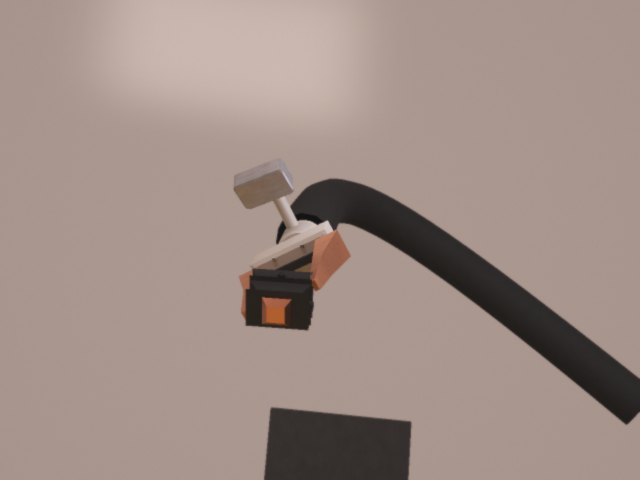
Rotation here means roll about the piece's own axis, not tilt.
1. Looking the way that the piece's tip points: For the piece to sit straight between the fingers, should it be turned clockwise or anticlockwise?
Clockwise
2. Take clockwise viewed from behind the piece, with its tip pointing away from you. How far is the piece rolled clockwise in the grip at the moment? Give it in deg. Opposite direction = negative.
-30
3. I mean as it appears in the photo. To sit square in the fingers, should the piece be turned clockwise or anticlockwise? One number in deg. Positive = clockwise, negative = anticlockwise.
-30
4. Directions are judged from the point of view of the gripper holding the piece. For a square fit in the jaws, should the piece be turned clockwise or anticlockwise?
Clockwise
